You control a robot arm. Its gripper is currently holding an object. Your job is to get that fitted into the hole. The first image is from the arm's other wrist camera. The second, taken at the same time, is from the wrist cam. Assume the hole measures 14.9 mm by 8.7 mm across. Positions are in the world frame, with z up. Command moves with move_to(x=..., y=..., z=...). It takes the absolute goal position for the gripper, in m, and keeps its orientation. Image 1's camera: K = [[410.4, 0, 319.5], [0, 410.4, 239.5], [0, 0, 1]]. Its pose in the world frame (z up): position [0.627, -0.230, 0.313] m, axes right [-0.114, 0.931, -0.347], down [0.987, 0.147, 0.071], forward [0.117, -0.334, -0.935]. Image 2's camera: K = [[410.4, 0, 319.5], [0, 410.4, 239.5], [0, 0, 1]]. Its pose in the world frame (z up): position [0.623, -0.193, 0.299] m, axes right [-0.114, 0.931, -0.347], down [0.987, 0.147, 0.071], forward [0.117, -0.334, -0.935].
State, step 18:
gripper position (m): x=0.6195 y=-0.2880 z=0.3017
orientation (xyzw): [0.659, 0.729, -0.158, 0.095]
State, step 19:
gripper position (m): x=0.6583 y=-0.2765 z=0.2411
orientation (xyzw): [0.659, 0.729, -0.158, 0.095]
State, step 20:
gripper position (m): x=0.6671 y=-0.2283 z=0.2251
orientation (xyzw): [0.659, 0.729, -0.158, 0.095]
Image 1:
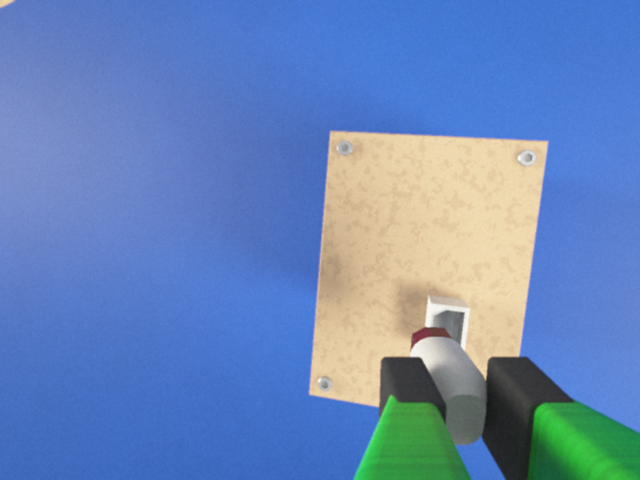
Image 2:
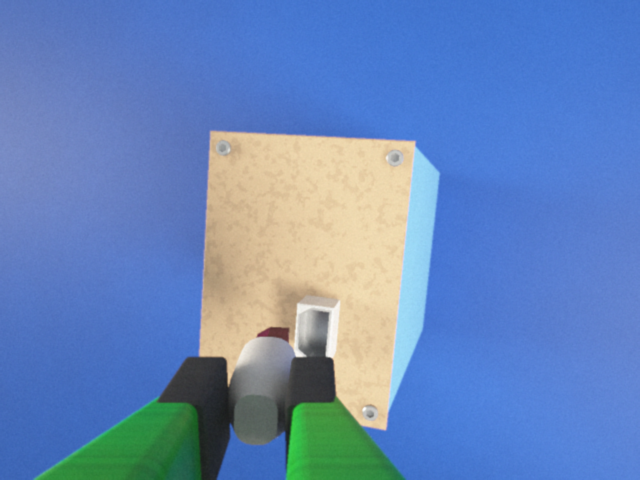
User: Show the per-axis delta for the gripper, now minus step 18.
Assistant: x=0.0476 y=0.0597 z=-0.0766

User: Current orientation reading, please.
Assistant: [0.659, 0.729, -0.158, 0.095]

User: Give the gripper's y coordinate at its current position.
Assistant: -0.2283
